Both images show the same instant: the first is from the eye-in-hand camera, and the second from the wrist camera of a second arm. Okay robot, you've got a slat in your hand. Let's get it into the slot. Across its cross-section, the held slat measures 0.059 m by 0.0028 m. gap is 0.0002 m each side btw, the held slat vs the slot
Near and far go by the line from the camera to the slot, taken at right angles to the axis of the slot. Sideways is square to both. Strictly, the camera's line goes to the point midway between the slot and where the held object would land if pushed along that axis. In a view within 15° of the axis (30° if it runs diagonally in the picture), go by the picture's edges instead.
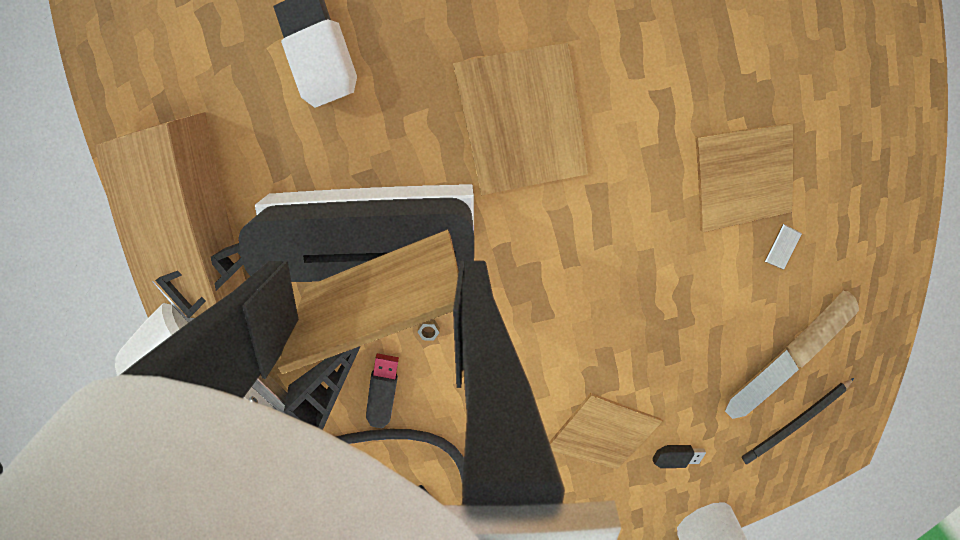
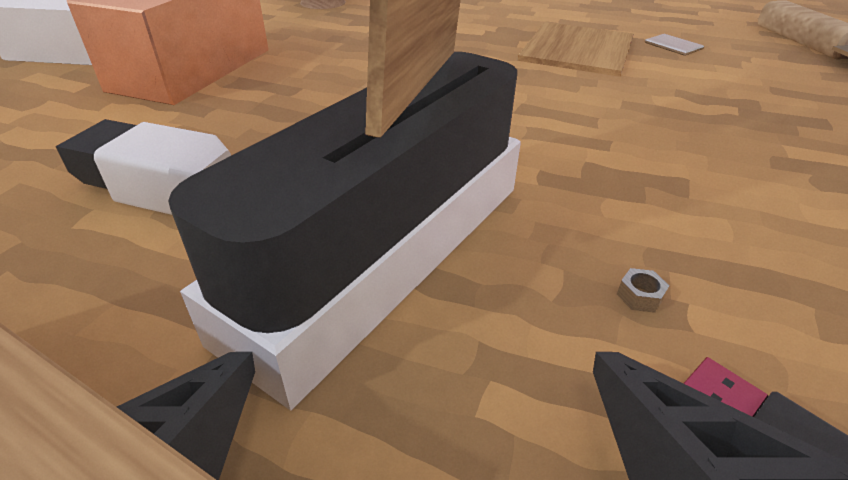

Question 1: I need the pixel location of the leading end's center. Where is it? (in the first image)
[375, 262]
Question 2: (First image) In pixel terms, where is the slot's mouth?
[377, 256]
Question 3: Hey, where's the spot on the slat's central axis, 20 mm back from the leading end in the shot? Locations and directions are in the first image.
[371, 288]
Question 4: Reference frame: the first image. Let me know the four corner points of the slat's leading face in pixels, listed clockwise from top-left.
[305, 286], [447, 229], [450, 236], [308, 292]
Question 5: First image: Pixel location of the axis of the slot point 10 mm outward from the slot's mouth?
[373, 268]
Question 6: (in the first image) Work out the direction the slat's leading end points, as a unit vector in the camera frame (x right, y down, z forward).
[-0.16, -0.45, 0.88]
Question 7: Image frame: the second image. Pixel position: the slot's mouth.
[418, 105]
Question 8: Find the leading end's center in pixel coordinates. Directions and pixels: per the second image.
[418, 85]
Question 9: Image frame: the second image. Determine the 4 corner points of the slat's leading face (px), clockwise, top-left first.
[443, 51], [453, 52], [380, 138], [365, 135]
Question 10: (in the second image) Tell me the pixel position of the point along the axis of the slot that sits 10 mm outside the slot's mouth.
[419, 62]
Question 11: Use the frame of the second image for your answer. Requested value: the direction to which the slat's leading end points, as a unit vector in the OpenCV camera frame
[-0.10, 0.81, 0.58]
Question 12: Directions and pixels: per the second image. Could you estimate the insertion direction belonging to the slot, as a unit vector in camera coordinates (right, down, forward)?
[-0.01, 0.77, 0.63]
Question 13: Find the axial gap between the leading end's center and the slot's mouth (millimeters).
4.8
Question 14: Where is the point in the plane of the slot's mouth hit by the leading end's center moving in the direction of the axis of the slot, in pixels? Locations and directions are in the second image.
[418, 105]
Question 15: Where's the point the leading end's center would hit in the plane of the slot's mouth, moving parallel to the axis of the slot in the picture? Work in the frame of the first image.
[377, 256]
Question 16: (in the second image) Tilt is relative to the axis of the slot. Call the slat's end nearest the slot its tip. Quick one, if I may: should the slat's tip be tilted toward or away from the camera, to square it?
Away
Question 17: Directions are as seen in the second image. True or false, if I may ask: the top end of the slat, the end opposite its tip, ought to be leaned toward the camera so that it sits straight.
True
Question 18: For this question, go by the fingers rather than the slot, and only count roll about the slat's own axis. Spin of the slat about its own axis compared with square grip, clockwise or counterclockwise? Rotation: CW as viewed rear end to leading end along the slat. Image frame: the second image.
counterclockwise
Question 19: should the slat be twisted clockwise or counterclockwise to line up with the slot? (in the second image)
clockwise
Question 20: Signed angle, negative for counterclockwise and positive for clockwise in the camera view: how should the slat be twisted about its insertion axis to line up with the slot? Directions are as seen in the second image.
19°
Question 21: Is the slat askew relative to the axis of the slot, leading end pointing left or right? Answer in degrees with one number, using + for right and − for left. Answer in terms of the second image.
-5
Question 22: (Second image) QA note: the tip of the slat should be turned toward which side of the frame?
Right
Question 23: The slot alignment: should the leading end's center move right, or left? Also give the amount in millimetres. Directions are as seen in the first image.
0.0 mm
